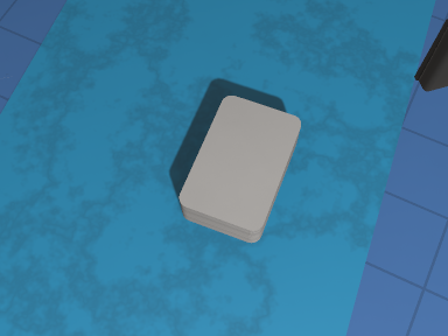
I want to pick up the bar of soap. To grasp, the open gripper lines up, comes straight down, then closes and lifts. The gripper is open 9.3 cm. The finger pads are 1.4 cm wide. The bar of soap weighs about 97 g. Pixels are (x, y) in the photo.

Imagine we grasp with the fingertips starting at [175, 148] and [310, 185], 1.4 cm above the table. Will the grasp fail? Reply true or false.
false
